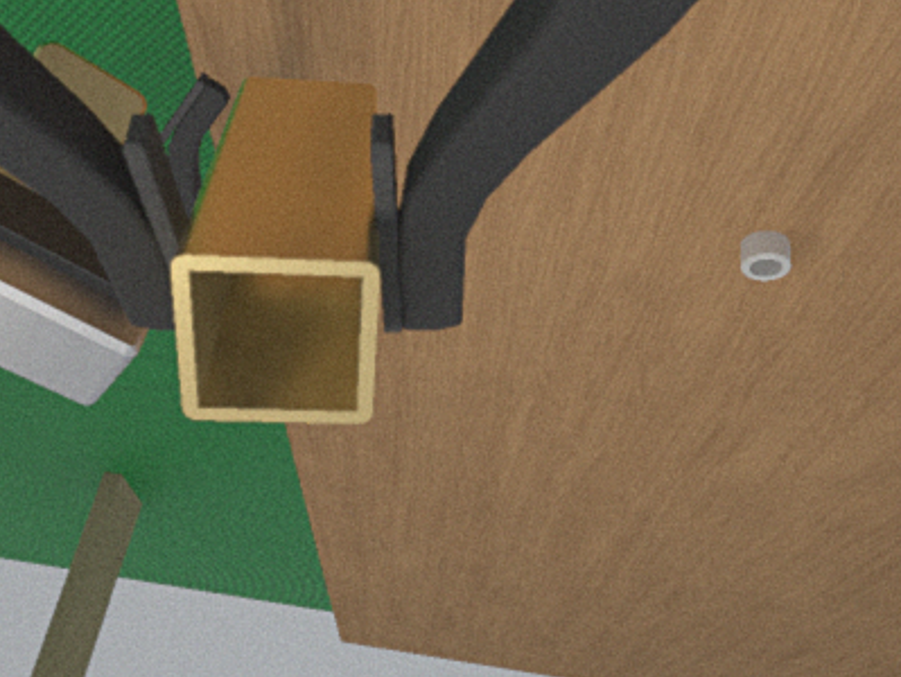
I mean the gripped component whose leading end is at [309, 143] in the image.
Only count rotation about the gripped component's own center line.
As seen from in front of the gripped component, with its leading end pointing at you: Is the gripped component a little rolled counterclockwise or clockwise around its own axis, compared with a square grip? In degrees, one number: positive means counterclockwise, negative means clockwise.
4

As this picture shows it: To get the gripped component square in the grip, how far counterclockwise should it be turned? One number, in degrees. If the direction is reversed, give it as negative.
4

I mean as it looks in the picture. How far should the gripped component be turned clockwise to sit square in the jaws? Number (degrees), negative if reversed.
-4

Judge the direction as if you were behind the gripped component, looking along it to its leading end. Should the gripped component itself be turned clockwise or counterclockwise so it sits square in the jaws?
counterclockwise
